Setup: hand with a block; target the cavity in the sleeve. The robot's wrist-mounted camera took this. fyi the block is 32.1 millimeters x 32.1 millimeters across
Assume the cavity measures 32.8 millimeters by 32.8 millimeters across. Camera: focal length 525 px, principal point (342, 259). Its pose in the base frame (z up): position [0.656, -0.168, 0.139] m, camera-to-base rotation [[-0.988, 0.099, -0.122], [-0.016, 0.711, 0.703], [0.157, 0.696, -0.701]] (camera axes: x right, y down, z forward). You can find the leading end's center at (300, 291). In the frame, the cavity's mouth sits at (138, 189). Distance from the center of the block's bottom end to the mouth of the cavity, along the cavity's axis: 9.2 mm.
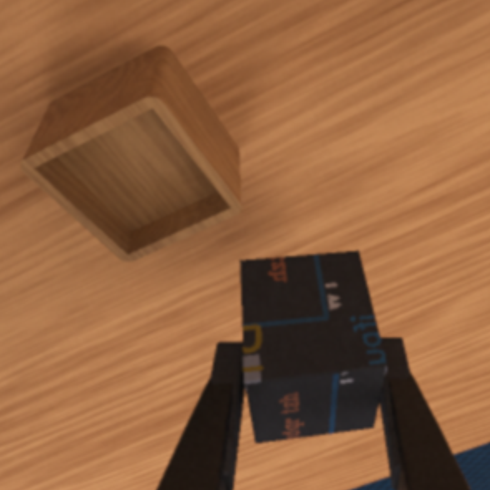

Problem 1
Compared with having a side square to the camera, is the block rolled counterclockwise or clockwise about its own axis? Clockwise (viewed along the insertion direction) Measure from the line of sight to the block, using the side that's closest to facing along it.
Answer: clockwise
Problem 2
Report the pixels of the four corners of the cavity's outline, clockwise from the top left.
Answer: (33, 168), (152, 108), (231, 208), (127, 254)
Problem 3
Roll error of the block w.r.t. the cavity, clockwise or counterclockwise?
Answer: clockwise
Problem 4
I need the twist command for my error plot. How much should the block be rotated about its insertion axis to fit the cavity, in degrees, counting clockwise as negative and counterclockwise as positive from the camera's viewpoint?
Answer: 25.3°
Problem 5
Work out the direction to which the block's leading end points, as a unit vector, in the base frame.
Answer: [0.00, -0.05, -1.00]
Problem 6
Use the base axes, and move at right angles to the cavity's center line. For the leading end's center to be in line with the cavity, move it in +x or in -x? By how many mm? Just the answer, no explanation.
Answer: 38 mm +x
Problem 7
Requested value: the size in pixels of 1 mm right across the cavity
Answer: 4.3
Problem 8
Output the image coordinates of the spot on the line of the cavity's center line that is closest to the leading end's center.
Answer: (134, 212)
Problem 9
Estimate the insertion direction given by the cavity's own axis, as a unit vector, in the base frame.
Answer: [0.00, 0.00, -1.00]
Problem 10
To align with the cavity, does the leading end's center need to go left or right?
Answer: left
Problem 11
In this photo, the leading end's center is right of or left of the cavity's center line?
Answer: right
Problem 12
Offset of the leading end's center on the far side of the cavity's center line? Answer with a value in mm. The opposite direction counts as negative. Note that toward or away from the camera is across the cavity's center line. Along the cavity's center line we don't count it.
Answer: +29
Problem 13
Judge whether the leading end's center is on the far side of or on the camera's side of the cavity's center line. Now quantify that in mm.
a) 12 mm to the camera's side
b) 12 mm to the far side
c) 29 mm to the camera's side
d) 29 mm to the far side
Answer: d
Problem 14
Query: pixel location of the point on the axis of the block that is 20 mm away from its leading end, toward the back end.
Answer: (308, 349)
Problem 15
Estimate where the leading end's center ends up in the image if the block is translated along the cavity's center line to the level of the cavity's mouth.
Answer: (297, 269)
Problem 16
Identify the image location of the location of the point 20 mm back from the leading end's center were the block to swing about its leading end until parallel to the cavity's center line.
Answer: (308, 347)
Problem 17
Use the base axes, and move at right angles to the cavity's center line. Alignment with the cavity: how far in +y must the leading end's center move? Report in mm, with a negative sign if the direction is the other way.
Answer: -34
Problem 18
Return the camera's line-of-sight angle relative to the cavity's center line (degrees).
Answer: 37.8
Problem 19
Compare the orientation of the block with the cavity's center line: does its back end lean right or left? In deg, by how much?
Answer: 0.5° right
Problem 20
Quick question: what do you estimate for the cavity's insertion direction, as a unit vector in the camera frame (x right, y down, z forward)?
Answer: [-0.16, -0.70, 0.70]
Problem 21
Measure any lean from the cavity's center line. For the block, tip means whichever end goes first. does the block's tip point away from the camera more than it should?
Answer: no
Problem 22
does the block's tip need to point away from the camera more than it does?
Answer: yes
